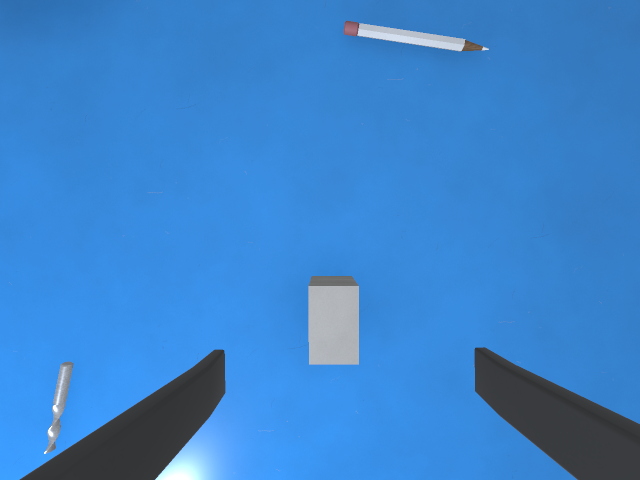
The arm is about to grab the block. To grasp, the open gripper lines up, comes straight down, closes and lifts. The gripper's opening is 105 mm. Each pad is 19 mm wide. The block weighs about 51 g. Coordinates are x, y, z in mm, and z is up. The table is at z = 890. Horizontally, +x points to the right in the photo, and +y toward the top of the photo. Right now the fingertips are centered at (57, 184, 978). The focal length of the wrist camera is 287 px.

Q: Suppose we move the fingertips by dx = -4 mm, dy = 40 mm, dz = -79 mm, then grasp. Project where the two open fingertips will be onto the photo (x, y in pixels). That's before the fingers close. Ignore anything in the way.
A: (257, 261) and (408, 259)

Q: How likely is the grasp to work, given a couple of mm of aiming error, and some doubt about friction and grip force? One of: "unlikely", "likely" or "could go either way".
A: unlikely
